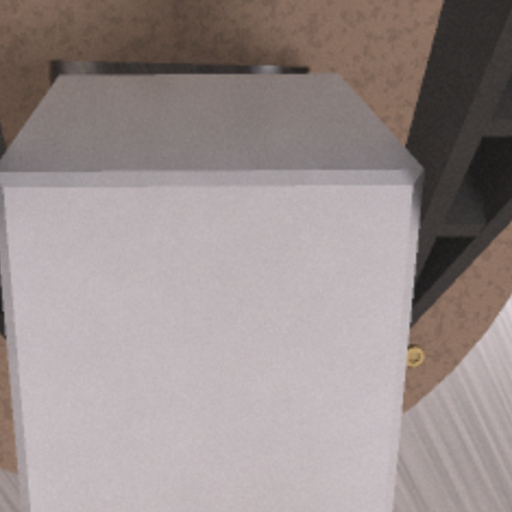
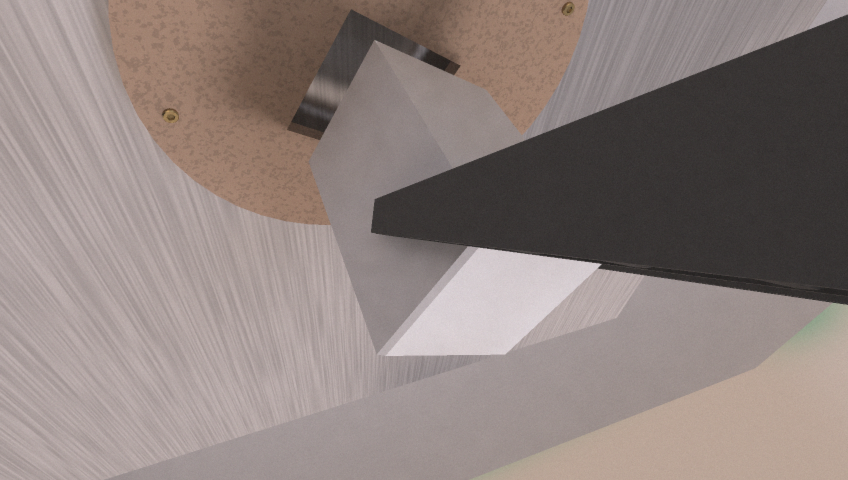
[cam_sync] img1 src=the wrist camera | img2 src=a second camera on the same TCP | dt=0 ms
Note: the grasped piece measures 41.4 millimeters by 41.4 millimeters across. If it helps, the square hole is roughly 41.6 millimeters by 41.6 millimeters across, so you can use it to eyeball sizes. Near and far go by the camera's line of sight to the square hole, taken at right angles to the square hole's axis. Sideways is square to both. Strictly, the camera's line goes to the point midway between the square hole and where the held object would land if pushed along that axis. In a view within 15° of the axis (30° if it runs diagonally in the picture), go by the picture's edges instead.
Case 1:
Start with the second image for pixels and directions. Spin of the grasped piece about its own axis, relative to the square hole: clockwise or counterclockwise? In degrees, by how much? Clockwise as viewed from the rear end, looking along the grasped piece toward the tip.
2° counterclockwise

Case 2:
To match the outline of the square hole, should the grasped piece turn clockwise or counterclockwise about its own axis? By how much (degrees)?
2° clockwise
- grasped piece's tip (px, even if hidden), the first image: (199,213)
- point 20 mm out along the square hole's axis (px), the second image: (395,135)
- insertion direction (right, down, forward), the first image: [0.00, -0.48, 0.88]
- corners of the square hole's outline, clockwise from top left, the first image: (48,60), (310,66), (292,318), (57,313)
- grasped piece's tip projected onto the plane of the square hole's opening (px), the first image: (198,195)
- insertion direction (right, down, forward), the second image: [-0.36, -0.72, 0.60]
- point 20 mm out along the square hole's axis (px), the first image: (176,226)

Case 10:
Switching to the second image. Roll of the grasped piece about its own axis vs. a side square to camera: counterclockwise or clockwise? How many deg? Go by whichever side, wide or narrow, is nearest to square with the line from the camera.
35° counterclockwise
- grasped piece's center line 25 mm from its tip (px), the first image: (201,257)
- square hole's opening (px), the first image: (177,196)
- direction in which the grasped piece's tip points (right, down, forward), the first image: [-0.01, -0.49, 0.87]
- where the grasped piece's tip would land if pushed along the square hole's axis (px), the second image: (384,100)

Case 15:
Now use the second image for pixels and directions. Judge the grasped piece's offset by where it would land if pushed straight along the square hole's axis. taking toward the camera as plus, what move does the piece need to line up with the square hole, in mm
+2.8 mm
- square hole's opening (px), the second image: (375,97)
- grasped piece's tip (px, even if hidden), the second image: (397,122)

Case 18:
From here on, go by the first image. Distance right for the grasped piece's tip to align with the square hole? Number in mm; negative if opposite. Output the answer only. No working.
-3.5

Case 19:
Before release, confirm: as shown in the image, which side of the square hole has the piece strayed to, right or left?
Right
